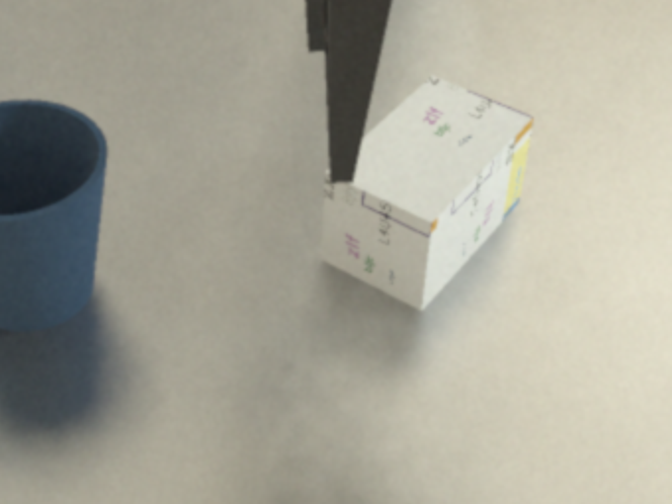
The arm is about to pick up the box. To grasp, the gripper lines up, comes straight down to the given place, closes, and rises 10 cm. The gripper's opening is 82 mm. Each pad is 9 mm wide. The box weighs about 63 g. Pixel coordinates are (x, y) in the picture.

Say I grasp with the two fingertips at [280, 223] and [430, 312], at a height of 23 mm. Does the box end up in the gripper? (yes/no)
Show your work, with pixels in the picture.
Way in: clear.
Between the pads: nothing. They close 8 mm to the side of it.
Answer: no
